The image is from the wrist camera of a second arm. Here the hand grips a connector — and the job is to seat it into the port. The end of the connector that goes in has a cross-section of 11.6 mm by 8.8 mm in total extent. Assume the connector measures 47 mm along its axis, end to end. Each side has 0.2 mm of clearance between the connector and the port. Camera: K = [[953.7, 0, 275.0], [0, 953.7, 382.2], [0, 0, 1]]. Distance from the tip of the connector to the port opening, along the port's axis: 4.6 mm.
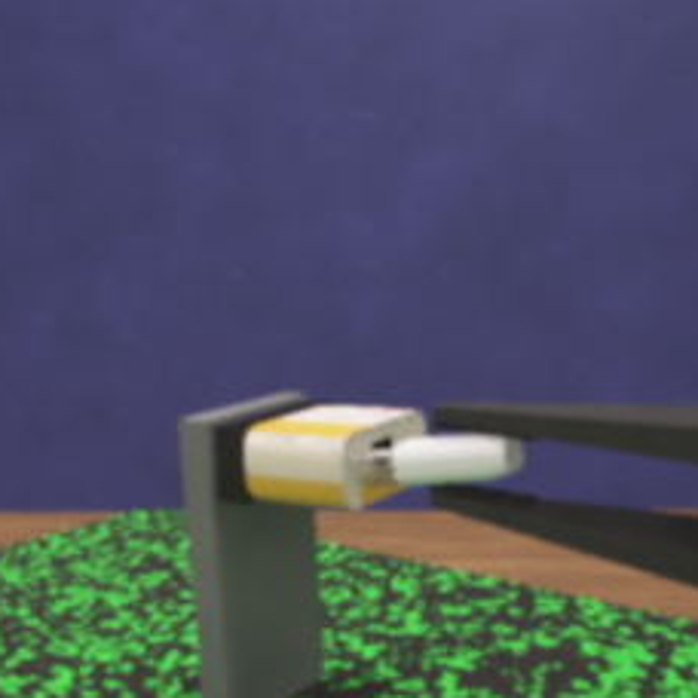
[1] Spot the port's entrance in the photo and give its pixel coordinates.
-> (382, 450)
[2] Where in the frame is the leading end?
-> (361, 466)
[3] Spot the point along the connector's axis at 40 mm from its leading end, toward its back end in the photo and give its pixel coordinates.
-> (488, 455)
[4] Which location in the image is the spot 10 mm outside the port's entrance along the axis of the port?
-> (411, 452)
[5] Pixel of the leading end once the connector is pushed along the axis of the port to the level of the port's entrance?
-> (348, 465)
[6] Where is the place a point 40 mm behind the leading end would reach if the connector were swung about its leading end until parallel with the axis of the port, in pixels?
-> (491, 477)
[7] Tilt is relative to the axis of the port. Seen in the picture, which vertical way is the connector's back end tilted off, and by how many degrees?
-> Up, 8°
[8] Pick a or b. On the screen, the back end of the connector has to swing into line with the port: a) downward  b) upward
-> a
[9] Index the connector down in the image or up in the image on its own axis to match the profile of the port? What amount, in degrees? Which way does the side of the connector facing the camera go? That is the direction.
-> Hard to tell from this view: somewhere between 16 degrees up and 20 degrees down. A closer look or another angle would help.
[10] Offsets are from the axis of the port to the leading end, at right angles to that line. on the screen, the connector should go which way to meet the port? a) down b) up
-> b
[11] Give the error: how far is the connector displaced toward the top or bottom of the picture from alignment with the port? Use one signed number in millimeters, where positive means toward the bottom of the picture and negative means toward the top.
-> +5 mm
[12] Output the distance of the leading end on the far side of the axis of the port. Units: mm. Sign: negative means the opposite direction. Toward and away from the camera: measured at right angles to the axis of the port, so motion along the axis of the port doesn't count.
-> -19
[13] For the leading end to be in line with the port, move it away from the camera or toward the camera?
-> away
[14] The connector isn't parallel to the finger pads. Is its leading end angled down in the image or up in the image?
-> down
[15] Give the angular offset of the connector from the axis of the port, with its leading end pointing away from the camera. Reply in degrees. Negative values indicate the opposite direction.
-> 3
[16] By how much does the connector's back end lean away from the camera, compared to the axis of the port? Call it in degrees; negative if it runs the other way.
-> -3
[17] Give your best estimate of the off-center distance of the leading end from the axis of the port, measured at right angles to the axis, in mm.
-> 20 mm
